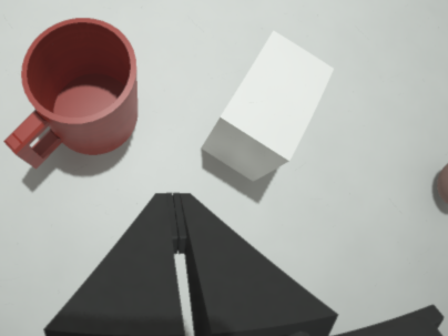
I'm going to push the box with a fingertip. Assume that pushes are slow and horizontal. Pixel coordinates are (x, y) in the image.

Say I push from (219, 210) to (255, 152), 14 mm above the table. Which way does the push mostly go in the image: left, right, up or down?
up

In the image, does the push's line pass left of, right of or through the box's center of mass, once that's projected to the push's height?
Right of it

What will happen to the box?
It slides, and turns counterclockwise by about 10° (seen from above).
